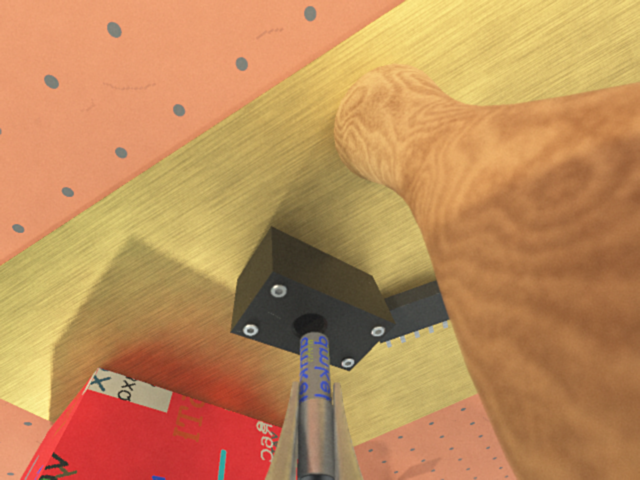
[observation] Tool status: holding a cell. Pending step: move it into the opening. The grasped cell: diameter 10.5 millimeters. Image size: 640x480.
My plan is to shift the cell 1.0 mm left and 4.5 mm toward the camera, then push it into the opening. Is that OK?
No. Tilt the cell's rear end 7° right and 3° toward the camera, pivoting on its tip. Then make that move, and slide it straight in.
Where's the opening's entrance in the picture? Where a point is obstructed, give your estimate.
[309, 326]
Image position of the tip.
[314, 340]
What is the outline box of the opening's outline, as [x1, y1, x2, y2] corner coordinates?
[294, 315, 324, 337]
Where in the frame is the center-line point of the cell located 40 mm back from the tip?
[316, 464]
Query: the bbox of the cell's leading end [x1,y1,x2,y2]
[301, 331, 327, 348]
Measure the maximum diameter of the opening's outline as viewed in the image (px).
31 px
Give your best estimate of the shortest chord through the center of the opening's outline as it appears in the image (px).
22 px
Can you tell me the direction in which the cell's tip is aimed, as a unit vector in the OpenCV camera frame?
[-0.02, -0.57, 0.82]
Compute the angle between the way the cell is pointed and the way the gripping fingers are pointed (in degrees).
6°
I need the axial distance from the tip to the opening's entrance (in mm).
3.0 mm
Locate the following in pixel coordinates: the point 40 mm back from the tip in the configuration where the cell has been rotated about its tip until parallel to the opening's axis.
[334, 457]
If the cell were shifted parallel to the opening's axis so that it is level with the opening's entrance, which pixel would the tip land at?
[313, 334]
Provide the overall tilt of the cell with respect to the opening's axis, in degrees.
8°
